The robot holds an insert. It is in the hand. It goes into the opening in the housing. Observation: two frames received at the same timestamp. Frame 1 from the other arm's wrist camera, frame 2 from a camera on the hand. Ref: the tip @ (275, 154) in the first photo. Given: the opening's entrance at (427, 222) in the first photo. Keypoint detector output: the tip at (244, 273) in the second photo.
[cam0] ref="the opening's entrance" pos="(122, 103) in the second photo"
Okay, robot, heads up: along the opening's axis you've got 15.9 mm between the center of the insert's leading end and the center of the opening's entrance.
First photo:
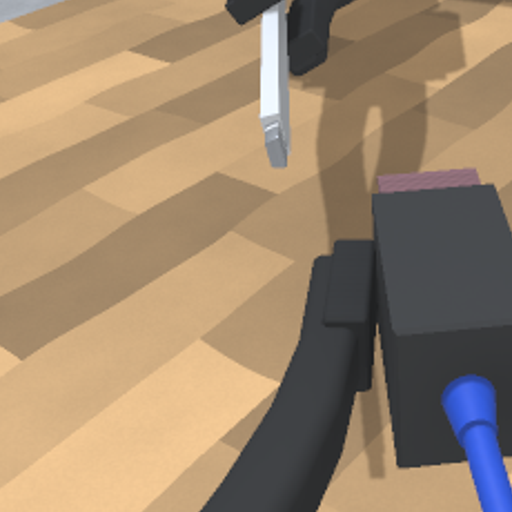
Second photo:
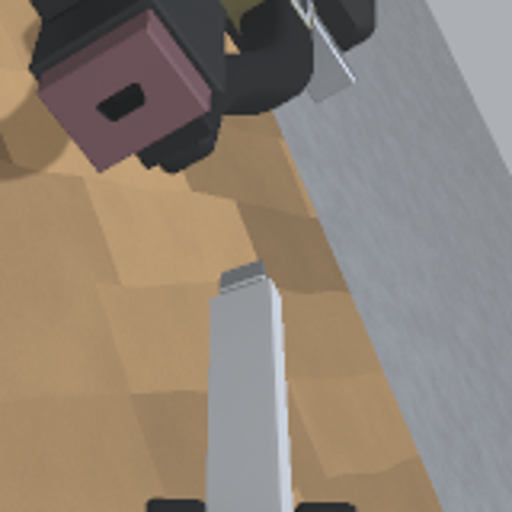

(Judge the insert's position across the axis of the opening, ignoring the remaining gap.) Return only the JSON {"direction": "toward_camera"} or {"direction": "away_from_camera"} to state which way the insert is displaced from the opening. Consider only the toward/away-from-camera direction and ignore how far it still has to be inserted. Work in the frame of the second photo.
{"direction": "away_from_camera"}
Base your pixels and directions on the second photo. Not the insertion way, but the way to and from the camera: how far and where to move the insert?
16 mm closer to the camera
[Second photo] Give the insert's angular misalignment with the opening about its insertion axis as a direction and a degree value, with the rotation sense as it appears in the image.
clockwise 10 deg
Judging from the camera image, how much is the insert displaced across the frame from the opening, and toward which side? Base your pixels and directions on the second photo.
18 mm toward the right
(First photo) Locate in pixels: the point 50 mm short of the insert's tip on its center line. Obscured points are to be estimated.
(274, 29)
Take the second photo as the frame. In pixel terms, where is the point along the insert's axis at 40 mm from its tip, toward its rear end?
(248, 482)
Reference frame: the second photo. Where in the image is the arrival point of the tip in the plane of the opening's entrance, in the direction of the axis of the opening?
(244, 210)
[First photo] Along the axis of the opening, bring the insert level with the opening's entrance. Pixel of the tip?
(275, 209)
